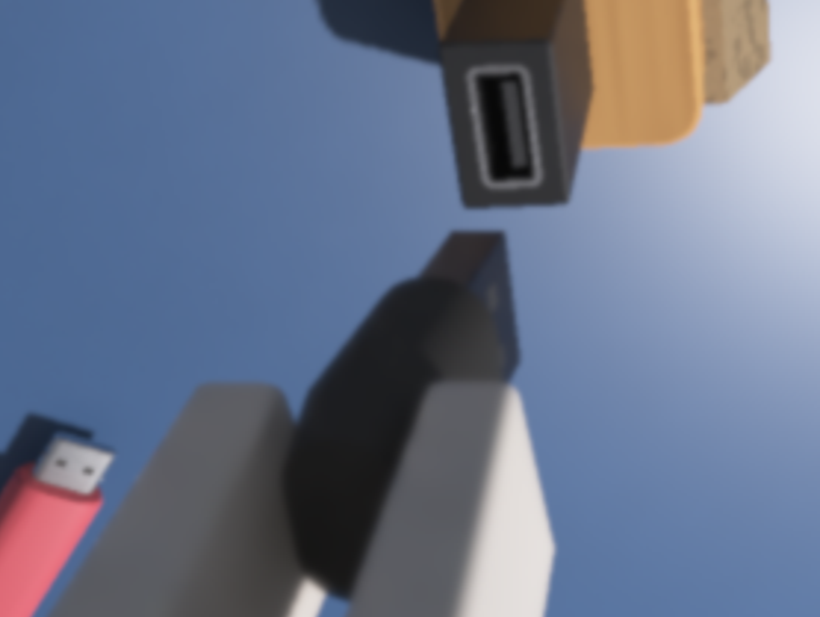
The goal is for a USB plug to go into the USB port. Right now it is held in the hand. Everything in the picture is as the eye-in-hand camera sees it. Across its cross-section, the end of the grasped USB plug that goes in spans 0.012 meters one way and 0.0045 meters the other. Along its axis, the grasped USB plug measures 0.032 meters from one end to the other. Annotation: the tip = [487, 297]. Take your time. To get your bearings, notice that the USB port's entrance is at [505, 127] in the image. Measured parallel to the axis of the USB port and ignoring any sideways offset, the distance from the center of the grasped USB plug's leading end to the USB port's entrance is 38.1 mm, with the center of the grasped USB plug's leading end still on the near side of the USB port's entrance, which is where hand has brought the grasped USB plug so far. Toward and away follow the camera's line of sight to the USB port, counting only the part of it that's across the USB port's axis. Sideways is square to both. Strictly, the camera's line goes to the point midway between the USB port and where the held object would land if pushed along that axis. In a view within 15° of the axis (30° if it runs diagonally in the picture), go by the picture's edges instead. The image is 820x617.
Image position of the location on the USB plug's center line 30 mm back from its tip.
[357, 505]
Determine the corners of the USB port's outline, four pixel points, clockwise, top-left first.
[472, 72], [522, 70], [536, 180], [488, 182]
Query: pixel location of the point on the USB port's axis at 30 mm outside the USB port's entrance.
[458, 262]
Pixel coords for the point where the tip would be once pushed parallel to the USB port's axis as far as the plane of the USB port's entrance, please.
[539, 117]
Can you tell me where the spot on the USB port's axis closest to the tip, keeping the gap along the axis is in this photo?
[442, 310]
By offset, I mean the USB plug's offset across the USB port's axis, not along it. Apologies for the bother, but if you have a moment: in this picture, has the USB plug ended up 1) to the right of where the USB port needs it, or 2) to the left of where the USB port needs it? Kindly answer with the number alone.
1
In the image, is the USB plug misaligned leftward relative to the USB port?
No
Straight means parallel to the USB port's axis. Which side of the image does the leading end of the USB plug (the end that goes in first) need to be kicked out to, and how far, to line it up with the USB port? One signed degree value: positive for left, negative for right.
7.6°
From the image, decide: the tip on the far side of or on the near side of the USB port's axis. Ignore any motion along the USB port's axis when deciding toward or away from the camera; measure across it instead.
Near side
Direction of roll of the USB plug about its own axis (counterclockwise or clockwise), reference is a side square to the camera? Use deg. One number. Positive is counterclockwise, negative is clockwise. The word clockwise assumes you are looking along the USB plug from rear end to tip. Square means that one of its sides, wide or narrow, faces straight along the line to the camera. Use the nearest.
34.2
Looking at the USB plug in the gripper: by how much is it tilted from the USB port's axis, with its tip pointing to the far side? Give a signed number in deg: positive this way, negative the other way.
1.7
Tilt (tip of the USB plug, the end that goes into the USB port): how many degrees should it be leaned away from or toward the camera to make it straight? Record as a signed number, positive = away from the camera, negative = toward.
-1.7°
